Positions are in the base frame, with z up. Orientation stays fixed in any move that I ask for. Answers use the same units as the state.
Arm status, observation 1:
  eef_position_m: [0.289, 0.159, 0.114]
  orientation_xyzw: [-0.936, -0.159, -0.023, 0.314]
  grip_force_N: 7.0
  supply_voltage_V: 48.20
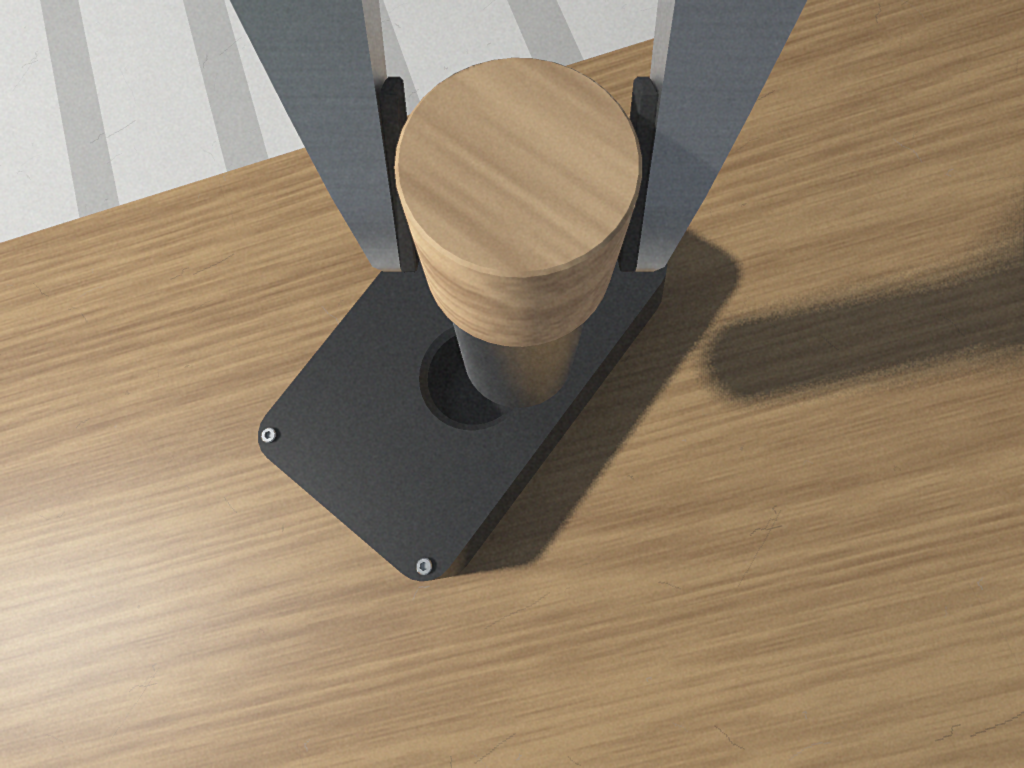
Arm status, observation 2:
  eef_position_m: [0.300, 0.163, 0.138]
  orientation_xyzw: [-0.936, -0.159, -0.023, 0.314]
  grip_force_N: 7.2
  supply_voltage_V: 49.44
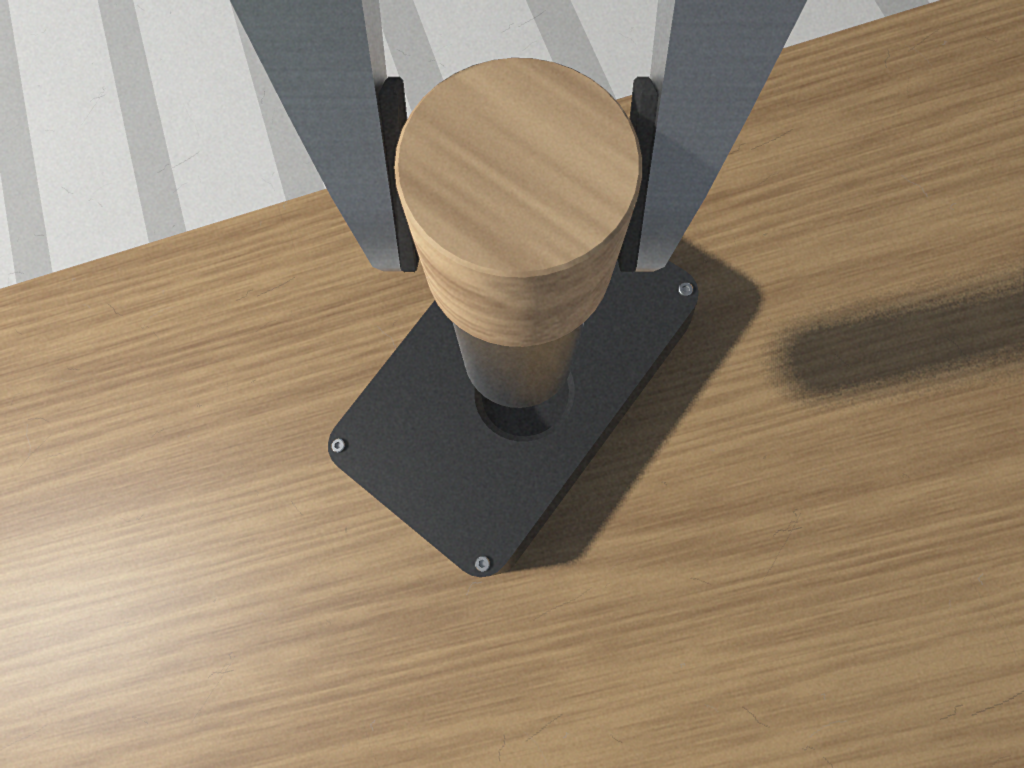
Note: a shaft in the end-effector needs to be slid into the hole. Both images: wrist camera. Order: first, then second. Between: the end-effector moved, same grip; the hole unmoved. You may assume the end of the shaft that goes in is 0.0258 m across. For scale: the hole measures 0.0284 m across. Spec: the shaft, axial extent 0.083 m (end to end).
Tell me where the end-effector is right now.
[0.300, 0.163, 0.138]
